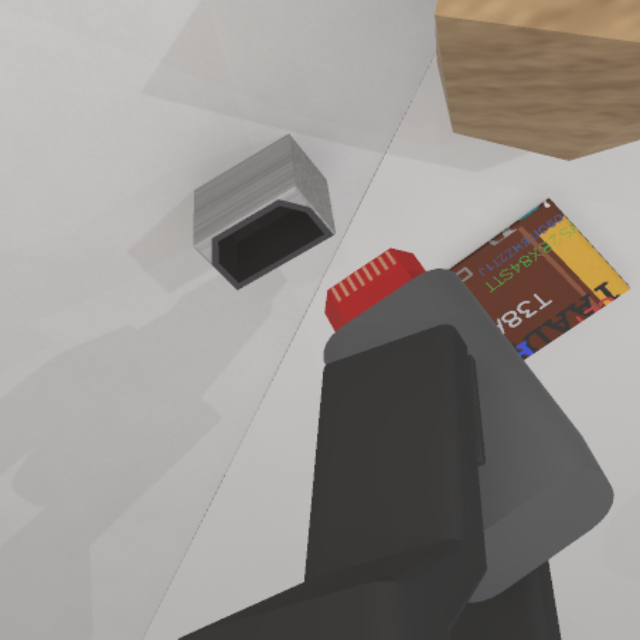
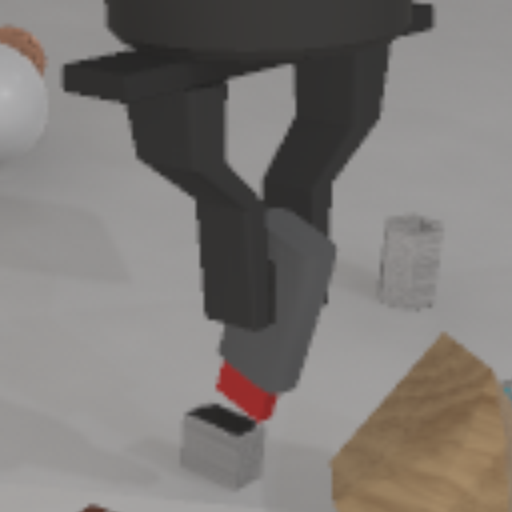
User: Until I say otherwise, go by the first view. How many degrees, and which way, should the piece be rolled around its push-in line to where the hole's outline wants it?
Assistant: 5° counterclockwise.
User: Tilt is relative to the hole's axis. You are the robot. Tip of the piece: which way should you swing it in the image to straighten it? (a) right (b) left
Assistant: a
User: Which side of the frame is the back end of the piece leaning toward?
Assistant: Right
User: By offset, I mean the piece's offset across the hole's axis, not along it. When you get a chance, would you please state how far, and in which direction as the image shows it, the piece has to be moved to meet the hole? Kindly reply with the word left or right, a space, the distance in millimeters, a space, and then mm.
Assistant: left 14.8 mm
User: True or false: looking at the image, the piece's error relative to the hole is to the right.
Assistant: True
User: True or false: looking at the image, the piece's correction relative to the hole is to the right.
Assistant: False
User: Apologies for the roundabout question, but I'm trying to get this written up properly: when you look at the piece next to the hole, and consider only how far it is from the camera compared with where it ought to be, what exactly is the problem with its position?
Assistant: It's too far from the camera
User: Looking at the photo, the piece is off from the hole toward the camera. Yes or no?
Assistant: No
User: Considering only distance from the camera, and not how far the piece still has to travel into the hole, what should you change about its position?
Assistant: Move it closer to the camera
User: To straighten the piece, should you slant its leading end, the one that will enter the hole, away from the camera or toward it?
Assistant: toward
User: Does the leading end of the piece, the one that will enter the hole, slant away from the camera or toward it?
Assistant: away
